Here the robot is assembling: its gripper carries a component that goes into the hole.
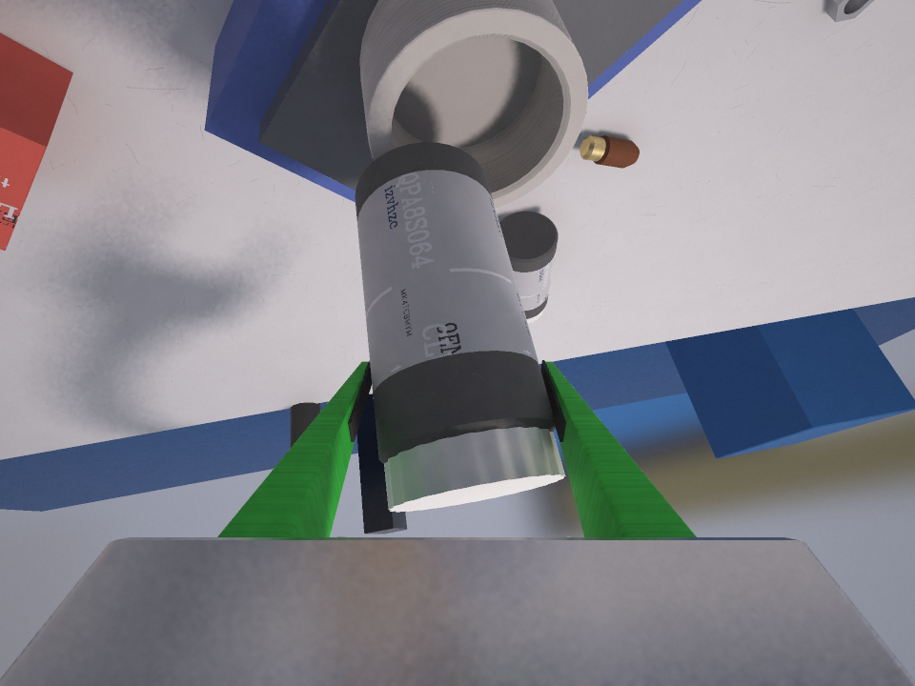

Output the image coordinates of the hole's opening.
(479, 135)
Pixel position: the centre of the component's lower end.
(422, 196)
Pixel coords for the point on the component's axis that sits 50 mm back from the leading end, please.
(442, 302)
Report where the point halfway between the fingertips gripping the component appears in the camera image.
(457, 368)
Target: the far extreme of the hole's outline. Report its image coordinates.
(487, 197)
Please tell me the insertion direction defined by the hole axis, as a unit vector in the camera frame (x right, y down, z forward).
[-0.17, -0.89, 0.42]
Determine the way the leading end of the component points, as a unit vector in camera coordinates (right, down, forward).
[-0.17, -0.89, 0.42]
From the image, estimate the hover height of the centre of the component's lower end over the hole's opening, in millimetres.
3.7 mm
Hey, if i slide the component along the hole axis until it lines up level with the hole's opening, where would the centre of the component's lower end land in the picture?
(420, 189)
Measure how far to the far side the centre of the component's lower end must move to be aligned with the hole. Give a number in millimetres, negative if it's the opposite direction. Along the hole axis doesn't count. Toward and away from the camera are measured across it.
-17.2
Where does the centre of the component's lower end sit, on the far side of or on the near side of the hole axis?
far side
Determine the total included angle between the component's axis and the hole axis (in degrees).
0 degrees
